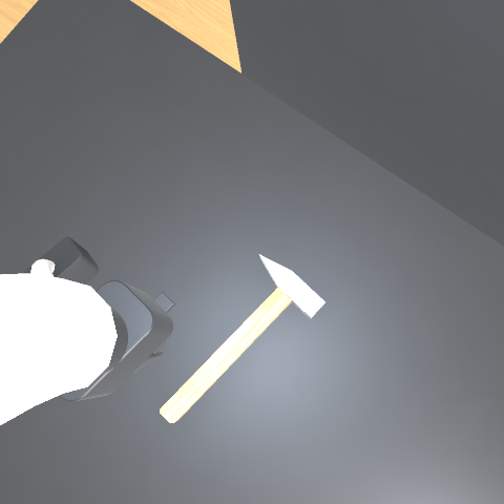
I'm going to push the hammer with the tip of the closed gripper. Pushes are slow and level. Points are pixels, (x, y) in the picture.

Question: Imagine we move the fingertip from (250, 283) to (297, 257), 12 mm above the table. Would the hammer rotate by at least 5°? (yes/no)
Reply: yes

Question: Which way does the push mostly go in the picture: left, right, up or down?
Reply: right
